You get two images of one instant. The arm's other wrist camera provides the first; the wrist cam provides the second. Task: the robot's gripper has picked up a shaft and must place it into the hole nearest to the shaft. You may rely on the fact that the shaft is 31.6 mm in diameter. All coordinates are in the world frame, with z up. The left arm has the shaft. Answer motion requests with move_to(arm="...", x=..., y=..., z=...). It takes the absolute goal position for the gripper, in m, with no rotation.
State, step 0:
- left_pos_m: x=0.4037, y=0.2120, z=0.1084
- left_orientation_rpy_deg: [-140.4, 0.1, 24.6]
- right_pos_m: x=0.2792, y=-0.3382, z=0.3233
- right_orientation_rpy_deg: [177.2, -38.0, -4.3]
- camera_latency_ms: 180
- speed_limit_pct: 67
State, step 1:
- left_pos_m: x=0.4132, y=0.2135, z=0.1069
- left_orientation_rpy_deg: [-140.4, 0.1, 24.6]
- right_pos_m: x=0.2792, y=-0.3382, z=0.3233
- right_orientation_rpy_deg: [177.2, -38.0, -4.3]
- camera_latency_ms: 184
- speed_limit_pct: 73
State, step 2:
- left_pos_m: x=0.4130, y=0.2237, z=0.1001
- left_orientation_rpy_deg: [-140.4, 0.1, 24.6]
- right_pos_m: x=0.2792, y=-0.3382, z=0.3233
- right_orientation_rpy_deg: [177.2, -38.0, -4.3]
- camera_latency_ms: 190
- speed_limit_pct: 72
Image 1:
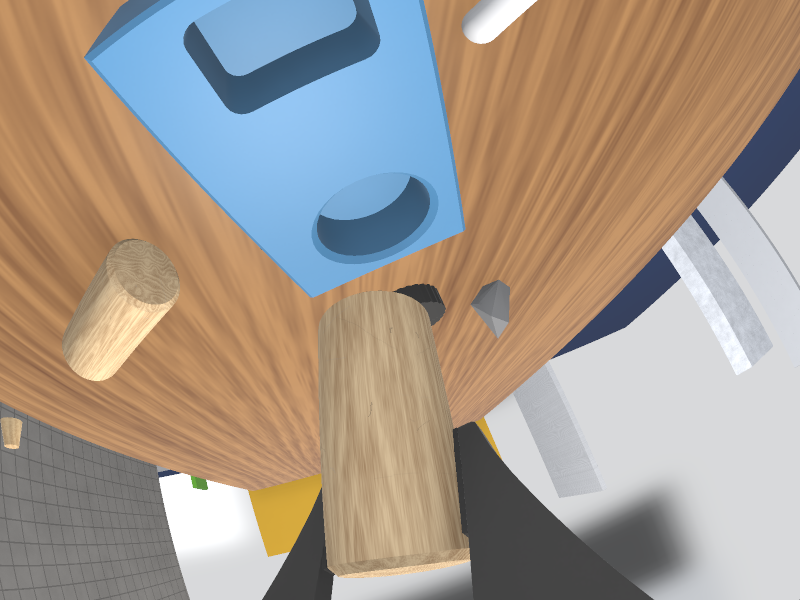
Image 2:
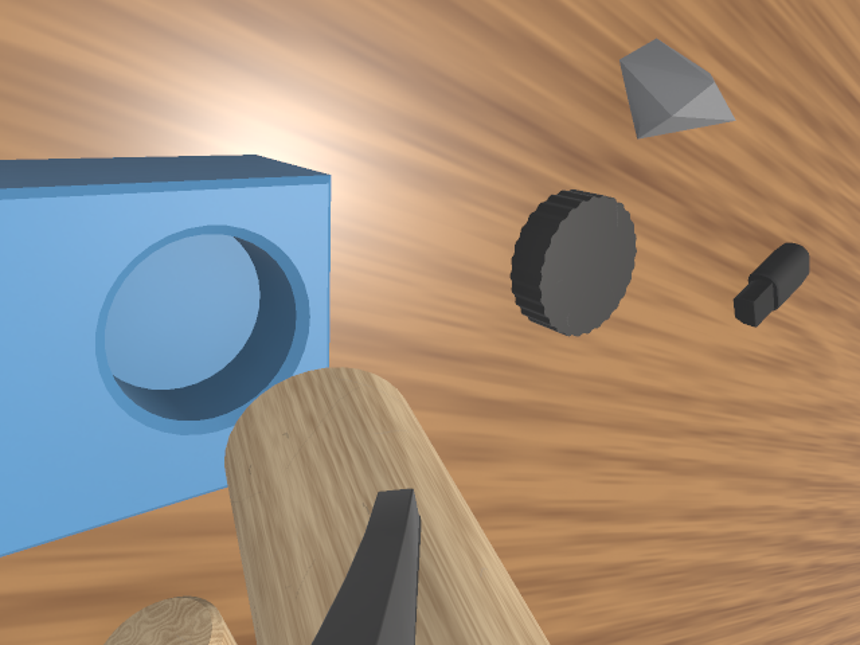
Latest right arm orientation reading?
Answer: [177.2, -38.0, -4.3]
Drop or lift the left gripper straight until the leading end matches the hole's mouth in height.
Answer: move_to(arm="left", x=0.4130, y=0.2237, z=0.0732)
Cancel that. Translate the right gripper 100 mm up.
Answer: move_to(arm="right", x=0.2792, y=-0.3382, z=0.4233)
